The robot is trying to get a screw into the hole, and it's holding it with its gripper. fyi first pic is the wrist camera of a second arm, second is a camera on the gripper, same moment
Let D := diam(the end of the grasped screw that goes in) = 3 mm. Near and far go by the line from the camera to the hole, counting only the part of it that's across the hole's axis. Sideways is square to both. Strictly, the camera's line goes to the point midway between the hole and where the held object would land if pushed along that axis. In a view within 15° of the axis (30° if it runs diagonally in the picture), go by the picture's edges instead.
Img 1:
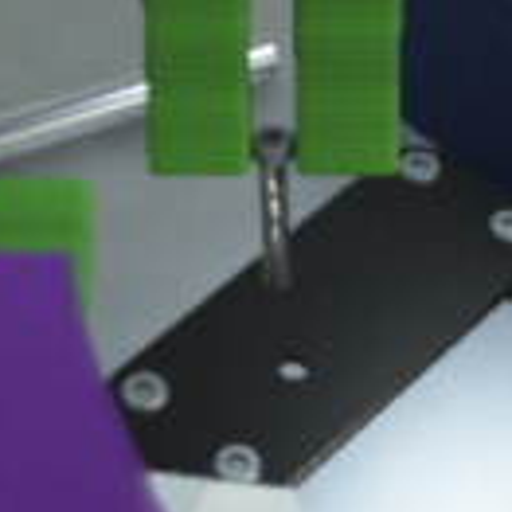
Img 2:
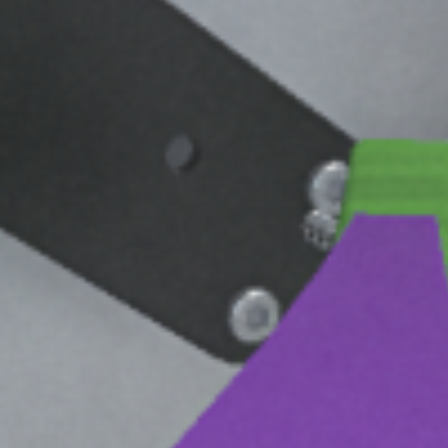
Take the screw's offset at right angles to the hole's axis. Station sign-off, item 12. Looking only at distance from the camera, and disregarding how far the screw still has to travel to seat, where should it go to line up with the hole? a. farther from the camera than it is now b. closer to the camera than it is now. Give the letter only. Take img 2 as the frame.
b
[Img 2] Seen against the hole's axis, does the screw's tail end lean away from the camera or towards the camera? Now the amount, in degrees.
Unclear from this view: probably between 9° towards and 25° away. A closer look or another angle would help.
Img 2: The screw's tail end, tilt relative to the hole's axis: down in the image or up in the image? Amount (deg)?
Hard to tell from this view: somewhere between 0° and 30° down. I'd look again from closer, or from another side.
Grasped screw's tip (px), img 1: (276, 278)
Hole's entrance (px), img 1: (293, 366)
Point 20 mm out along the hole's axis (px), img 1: (303, 255)
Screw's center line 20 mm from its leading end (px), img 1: (272, 138)
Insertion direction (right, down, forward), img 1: [0.03, 0.66, 0.75]
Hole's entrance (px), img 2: (183, 154)
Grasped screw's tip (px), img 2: (317, 225)
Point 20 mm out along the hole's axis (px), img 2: (286, 202)
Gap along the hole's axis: 19.5 mm
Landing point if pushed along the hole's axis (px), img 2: (215, 176)
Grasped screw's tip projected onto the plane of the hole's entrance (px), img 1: (269, 386)
